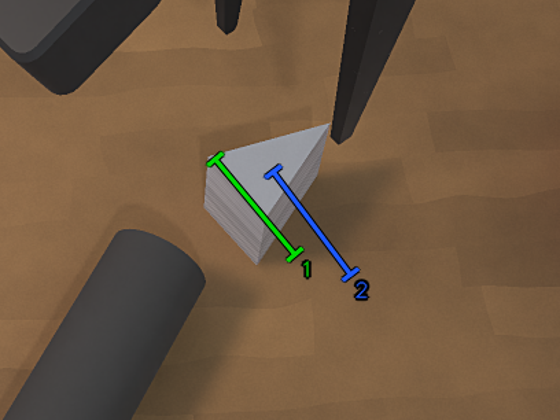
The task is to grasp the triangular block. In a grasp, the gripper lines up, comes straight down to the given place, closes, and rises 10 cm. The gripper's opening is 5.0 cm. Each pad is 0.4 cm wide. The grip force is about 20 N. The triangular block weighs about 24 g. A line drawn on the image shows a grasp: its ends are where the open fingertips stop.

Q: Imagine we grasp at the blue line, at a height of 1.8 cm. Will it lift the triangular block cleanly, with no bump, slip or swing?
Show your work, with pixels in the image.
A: Open fingertips: (273, 171) and (350, 274)
Way in: a finger hits the triangular block at (278, 137).
Answer: No
